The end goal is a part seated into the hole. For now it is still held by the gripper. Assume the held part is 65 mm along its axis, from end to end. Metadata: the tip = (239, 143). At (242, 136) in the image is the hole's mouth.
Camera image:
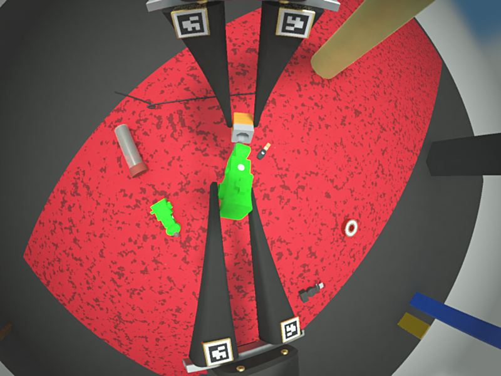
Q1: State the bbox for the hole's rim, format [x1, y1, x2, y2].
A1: [236, 132, 248, 140]
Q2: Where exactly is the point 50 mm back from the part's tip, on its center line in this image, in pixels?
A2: (235, 193)
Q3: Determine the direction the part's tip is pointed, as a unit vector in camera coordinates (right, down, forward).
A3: [0.04, -0.87, 0.48]
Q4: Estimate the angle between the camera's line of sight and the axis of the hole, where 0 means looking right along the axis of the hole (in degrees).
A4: 50.5°
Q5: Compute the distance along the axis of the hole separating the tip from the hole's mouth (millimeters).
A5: 8.5 mm
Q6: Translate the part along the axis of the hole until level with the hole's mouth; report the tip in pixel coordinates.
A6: (239, 136)
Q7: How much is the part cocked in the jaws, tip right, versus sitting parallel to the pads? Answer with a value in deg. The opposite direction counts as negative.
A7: 11.4
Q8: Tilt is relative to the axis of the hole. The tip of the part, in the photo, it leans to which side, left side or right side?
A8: right
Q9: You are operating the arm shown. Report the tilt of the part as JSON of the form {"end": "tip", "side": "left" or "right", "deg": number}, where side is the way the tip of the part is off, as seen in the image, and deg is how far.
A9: {"end": "tip", "side": "right", "deg": 4.7}
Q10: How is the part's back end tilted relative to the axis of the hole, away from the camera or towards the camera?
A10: Towards
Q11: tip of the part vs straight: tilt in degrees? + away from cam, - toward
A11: +4.5°
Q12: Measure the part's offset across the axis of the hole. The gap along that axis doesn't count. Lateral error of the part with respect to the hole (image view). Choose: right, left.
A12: Left
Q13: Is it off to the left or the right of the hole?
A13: left
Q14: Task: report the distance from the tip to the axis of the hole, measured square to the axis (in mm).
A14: 2.9 mm
